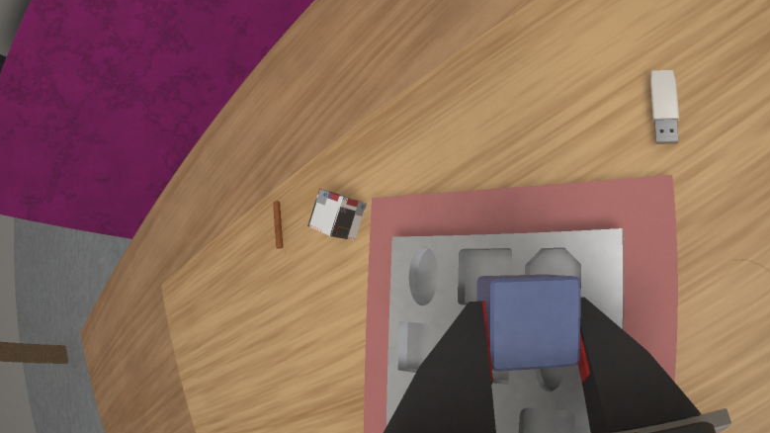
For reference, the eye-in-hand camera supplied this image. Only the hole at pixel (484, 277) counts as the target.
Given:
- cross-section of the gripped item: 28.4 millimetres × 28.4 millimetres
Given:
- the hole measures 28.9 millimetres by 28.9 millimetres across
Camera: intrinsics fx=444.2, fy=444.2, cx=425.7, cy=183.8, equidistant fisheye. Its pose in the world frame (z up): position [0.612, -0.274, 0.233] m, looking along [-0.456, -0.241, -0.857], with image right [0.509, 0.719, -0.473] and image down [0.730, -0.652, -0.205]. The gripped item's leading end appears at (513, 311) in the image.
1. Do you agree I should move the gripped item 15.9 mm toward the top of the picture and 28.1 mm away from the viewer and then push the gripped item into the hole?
No. Tilt the gripped item's tail end 4° toward the top of the picture and 28° away from the viewer, pivoting on its leading end. Then make that move, and push it straight in.

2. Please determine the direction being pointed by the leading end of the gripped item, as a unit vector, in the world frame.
[-0.32, -0.35, -0.88]

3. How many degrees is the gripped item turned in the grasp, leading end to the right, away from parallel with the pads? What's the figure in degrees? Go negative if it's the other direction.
0

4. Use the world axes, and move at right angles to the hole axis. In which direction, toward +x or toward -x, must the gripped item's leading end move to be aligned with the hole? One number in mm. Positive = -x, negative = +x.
28.8

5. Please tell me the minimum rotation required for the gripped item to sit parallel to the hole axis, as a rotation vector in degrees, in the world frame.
[21, -19, 0]
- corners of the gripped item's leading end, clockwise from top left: (479, 278), (546, 276), (546, 343), (479, 346)
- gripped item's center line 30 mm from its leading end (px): (531, 321)
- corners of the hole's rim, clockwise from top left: (458, 248), (512, 247), (511, 306), (457, 304)
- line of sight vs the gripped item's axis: 13°
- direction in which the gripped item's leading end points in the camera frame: [0.00, 0.18, 0.98]
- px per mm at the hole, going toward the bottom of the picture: 2.0
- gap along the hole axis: 44.3 mm
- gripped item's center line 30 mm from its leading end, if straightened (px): (486, 317)
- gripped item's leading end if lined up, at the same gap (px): (446, 275)
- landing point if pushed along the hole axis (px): (540, 306)
